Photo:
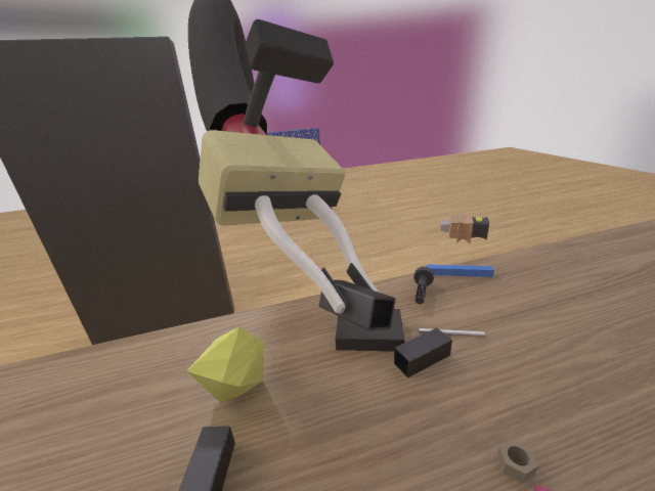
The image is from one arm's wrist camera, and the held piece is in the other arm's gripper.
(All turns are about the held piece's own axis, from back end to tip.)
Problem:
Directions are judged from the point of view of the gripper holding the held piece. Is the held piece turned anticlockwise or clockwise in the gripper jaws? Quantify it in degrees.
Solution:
anticlockwise, 13°
